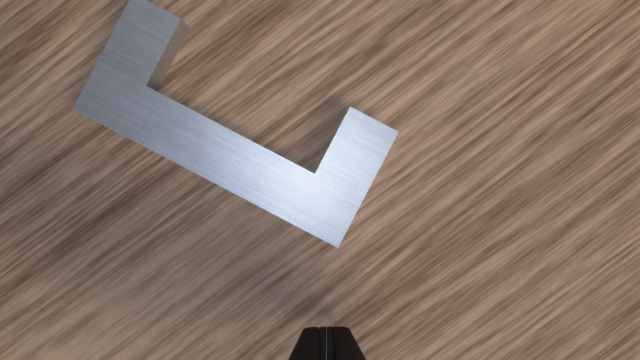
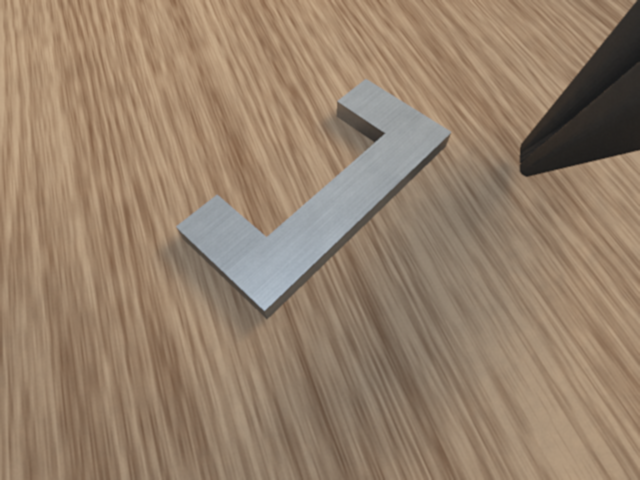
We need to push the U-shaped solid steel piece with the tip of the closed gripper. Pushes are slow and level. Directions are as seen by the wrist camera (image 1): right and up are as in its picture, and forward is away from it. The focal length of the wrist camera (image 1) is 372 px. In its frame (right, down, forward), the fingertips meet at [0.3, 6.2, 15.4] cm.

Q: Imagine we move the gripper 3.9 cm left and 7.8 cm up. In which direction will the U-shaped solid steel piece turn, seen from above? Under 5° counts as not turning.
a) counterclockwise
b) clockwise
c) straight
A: a
